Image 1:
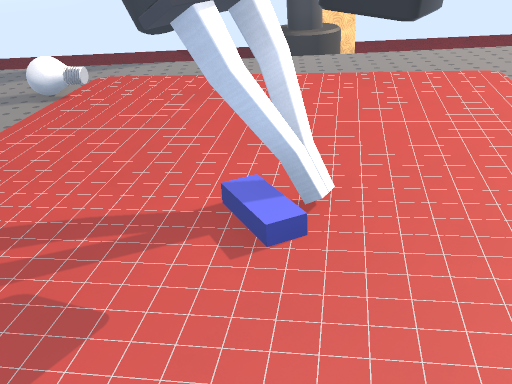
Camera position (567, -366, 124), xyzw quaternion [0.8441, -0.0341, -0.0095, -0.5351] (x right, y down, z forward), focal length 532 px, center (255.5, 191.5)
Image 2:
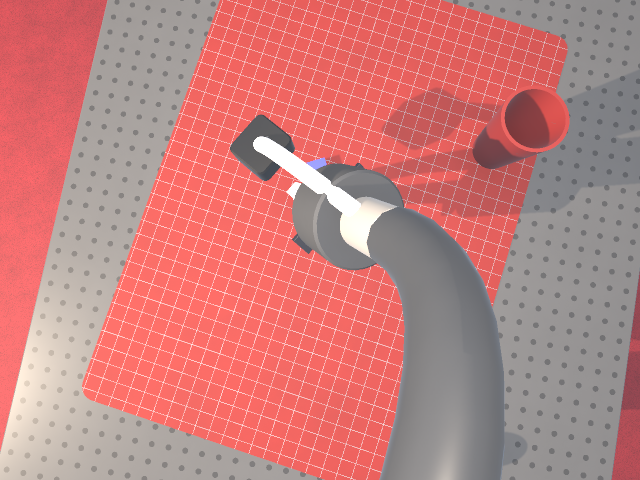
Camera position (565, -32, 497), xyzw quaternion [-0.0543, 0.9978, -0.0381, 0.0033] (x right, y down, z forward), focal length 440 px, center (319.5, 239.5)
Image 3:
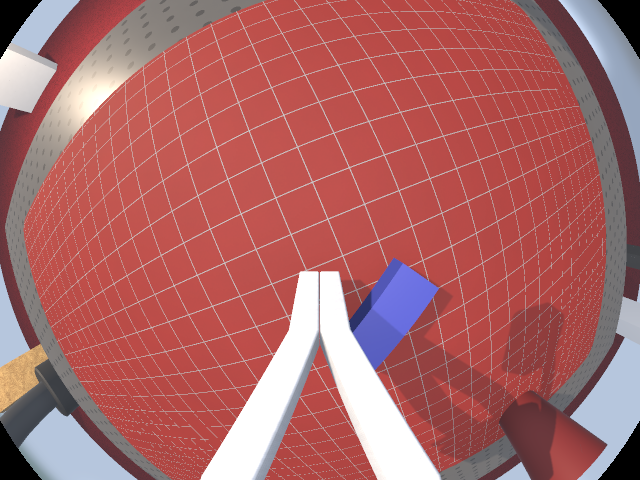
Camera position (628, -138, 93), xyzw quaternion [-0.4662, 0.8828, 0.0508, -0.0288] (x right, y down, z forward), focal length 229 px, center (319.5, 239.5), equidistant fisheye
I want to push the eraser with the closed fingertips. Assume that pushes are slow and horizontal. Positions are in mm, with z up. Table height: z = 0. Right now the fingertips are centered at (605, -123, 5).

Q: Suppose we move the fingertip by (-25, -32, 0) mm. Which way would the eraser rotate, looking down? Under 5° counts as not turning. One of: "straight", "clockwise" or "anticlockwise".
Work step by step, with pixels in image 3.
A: The push goes from (319, 281) to (414, 284).
In image 3, it goes mostly right.
The center of mass is at (380, 322).
The push's line passes above the center of mass.
Pushing right, above the center of mass, turns it clockwise.
Answer: clockwise
